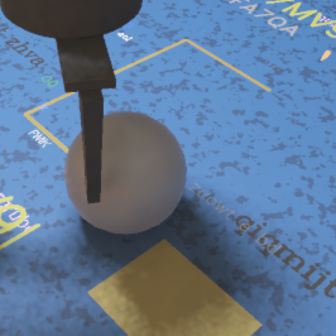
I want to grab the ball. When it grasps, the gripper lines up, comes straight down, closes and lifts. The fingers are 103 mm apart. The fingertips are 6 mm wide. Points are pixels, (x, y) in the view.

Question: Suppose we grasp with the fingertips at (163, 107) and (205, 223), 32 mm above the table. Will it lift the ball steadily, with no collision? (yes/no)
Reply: no
